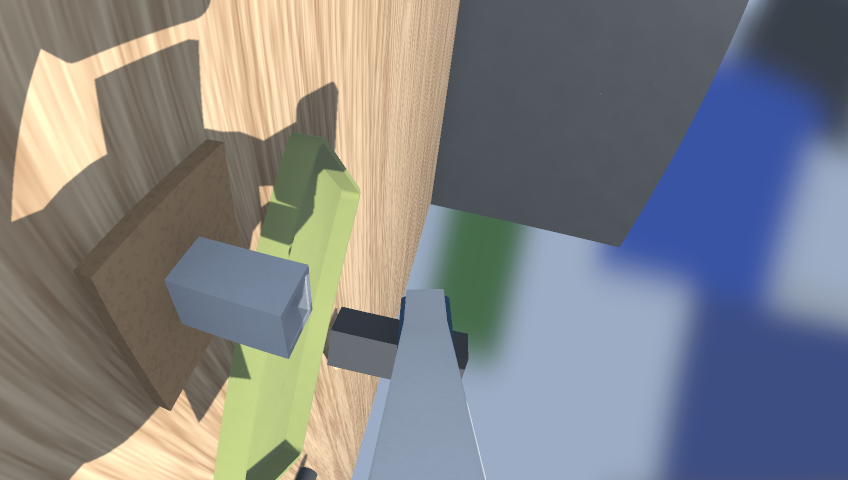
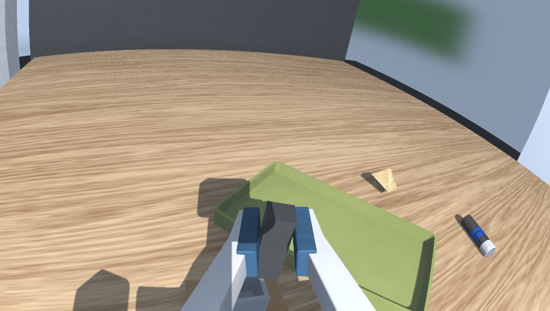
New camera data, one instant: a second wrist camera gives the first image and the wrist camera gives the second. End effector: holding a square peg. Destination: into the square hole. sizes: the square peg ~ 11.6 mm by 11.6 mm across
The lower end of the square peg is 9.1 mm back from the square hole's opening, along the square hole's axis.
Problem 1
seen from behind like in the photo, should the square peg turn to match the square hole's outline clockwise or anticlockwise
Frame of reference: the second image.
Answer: anticlockwise
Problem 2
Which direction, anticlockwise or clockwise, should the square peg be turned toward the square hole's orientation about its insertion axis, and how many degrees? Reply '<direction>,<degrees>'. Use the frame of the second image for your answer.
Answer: anticlockwise,18
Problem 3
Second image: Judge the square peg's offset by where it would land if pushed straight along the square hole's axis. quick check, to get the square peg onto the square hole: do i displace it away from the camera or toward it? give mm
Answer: toward the camera, 4.9 mm
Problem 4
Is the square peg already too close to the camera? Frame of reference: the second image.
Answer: No
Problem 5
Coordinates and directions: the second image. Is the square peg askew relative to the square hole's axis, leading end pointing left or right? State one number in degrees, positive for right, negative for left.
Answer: -1
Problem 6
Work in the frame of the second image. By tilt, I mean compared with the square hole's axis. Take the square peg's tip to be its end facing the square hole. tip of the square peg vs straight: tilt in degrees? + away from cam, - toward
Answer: -4°
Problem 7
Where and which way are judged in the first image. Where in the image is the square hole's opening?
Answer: [298, 312]
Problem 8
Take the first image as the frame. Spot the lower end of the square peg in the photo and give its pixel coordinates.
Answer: [334, 335]
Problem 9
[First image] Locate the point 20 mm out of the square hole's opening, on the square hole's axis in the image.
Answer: [373, 332]
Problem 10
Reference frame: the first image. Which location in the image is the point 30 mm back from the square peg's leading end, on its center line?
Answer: [444, 359]
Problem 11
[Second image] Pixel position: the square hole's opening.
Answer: [247, 285]
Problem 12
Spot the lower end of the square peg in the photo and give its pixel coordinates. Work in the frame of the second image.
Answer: [265, 269]
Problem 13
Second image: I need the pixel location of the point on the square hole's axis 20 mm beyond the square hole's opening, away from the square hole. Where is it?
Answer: [252, 259]
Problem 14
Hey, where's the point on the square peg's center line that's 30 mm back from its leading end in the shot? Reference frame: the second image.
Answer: [278, 221]
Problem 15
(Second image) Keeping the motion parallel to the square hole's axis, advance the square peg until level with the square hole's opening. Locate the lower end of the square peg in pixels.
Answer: [262, 280]
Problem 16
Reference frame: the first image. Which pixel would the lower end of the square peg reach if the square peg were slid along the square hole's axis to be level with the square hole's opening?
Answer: [302, 326]
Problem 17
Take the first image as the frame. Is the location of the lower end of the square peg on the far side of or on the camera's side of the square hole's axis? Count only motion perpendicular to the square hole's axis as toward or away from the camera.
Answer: Far side
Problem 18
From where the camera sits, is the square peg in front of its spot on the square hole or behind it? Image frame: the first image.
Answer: behind
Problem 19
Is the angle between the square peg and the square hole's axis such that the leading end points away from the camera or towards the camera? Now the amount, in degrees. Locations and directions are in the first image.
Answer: Towards, 4°
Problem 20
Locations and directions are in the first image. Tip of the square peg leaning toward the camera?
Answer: Yes
